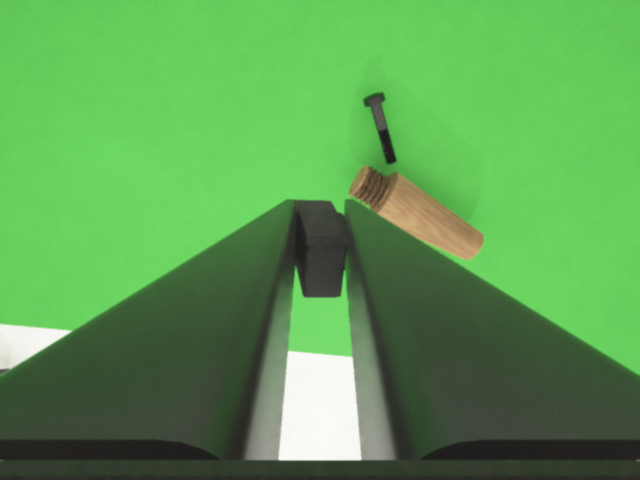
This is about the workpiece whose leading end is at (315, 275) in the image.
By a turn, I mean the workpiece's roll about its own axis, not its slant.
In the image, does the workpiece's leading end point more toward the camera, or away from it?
Away
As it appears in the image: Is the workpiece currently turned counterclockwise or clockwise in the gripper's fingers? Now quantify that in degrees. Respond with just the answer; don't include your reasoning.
Counterclockwise, 9°
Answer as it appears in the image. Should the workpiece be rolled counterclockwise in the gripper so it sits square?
No
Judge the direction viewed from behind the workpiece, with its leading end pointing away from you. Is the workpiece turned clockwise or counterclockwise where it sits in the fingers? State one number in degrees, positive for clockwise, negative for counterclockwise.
-9
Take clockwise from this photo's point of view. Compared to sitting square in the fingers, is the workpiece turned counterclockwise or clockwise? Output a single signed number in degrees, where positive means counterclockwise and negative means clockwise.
9
